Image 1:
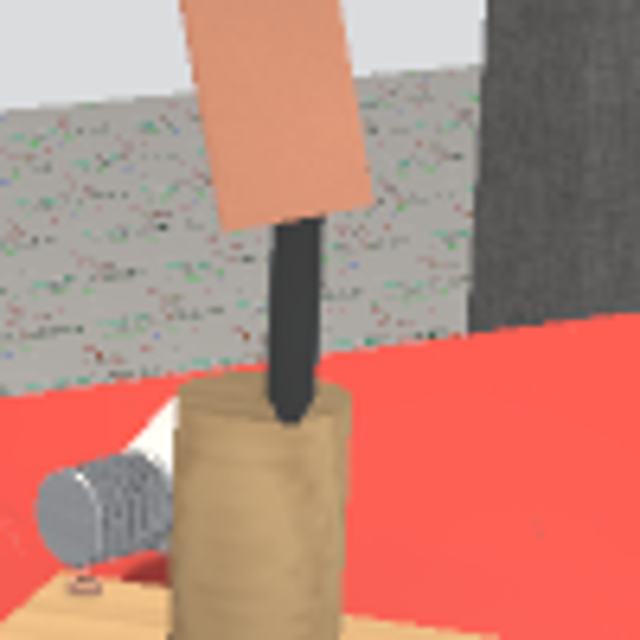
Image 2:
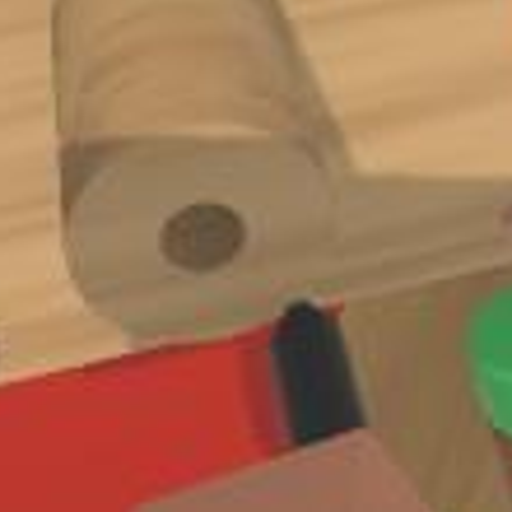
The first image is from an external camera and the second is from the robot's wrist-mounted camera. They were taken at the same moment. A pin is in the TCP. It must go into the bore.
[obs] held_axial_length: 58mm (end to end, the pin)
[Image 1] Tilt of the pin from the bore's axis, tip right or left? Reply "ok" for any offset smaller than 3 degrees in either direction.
ok

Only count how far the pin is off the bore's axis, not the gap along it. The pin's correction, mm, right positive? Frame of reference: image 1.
-2.9 mm

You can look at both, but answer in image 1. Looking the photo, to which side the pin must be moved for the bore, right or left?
Left

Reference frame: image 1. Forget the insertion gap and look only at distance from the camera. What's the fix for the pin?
Move it away from the camera.

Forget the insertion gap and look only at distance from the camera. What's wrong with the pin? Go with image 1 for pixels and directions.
Too close to the camera.
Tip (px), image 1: [289, 422]
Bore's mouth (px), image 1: [263, 395]
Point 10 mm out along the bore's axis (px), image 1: [267, 308]
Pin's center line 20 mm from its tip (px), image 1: [297, 240]
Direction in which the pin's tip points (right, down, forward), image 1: [0.01, 0.96, 0.29]
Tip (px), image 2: [299, 313]
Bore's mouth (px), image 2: [202, 237]
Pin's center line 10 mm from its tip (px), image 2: [322, 409]
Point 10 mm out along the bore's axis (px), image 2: [219, 331]
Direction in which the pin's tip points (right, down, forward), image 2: [-0.21, -0.46, 0.86]
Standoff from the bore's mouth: 0.1 mm
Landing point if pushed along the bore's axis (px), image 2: [299, 311]
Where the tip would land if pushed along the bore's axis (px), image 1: [289, 423]
